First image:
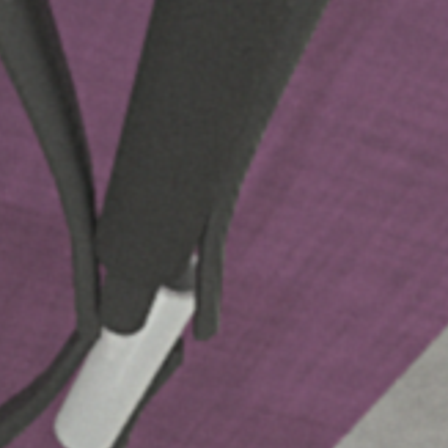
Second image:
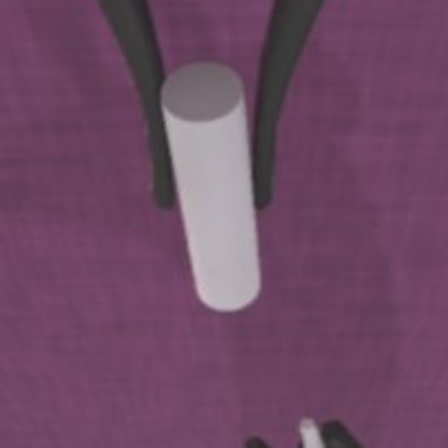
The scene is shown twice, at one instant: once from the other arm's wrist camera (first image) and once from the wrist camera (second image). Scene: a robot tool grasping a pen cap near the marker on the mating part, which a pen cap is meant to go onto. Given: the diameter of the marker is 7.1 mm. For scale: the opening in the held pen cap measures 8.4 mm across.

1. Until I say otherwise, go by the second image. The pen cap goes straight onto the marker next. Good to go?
No. Tilt the pen cap's rear end 7° to the left and 7° away from the viewer, pivoting on its leading end. Move the pen cap 4.7 mm to the right and 24.6 mm toward the viewer. Then guide it straight on.
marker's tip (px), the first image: [110, 352]
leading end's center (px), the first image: [175, 270]
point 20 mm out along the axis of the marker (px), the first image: [88, 424]
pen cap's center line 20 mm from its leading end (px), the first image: [131, 346]
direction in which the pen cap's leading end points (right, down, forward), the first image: [0.35, -0.53, -0.78]
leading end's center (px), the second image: [228, 284]
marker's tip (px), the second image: [307, 424]
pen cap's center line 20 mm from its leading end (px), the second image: [218, 212]
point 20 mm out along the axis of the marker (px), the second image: [285, 357]
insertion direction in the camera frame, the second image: [0.21, 0.60, 0.77]
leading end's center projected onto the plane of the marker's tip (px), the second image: [241, 320]
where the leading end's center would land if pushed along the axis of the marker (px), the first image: [191, 225]
